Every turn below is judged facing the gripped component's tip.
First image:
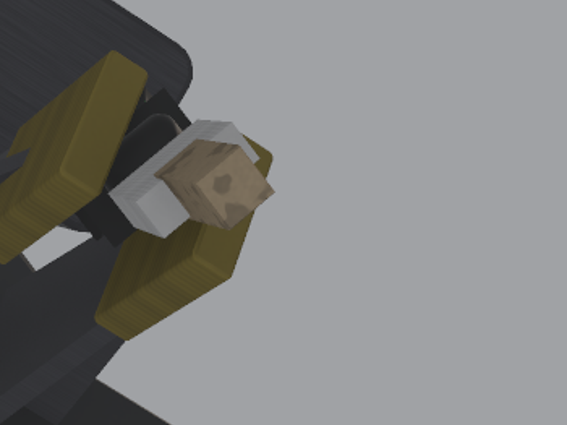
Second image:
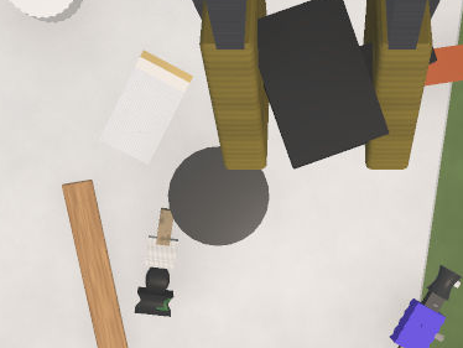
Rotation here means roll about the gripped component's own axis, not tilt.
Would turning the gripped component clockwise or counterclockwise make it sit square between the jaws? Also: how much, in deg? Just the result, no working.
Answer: Counterclockwise, 19.5°
